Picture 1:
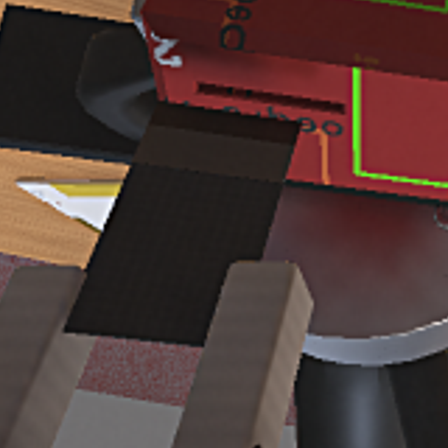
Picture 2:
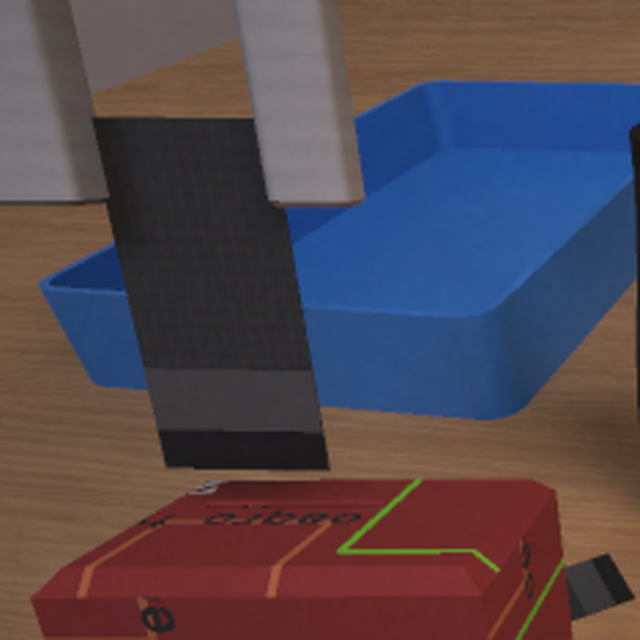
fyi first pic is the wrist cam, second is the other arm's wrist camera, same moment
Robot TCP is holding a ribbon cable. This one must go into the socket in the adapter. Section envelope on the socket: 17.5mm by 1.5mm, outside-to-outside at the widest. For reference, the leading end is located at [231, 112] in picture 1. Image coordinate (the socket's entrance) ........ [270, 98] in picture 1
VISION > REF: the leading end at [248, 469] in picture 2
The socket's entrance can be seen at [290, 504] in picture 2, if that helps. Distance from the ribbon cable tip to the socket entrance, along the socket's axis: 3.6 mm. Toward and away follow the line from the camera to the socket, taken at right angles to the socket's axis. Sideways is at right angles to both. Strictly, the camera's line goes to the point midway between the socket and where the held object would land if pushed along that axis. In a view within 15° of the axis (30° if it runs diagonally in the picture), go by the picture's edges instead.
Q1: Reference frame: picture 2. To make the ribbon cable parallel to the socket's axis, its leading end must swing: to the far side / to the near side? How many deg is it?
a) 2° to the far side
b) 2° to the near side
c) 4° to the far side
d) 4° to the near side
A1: a
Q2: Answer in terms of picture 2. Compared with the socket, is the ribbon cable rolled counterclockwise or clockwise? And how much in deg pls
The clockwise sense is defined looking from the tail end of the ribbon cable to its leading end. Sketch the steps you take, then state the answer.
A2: Across its leading end, its midline runs from [170, 467] to [326, 470]
Matched to the socket, that would run from [168, 468] to [327, 470]
So it's rolled about 2° clockwise
=> 2° clockwise
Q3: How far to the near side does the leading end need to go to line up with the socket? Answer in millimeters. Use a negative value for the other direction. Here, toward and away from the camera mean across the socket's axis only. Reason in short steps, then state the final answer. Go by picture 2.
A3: Picture 2: leading end at [248, 469], socket at [290, 504]
Picture 1: leading end at [231, 112], socket at [270, 98]
Let g be the gap along the axis, d the offset away from picture 2's camera, and s the offset to the right in picture 2
s ≈ -3.0 mm
In picture 2 it looks 4.1 mm out along the axis: 0.95 g + 0.31 d = 4.1
In picture 1 it looks -3.7 mm across the axis (right is positive): -0.71 d + 0.7 s = -3.7
Solving: g = 3.6 mm, d = 2.3 mm
=> 2.3
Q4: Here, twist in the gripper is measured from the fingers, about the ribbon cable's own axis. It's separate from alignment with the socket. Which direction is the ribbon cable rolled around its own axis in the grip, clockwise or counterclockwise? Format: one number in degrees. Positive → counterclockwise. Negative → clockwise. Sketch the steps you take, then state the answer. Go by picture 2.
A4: Across its leading end, its midline runs from [170, 467] to [326, 470]
Square in the fingers, that would run from [160, 473] to [333, 465]
So it's rolled about 14° clockwise
=> -14
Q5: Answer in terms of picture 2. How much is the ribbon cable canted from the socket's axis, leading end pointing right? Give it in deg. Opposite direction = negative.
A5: -2
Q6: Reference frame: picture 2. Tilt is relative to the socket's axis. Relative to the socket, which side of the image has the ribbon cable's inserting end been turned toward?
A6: Left
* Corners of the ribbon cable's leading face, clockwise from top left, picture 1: [161, 100], [299, 121], [299, 123], [161, 103]
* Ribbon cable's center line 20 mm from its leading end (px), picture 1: [183, 243]
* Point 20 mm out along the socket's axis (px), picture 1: [226, 227]
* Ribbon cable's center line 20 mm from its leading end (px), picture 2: [206, 261]
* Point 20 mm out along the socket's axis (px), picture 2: [244, 303]
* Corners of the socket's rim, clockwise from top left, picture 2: [200, 507], [208, 502], [379, 501], [373, 506]
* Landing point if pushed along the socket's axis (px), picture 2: [256, 502]
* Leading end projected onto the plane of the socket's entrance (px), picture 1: [239, 91]
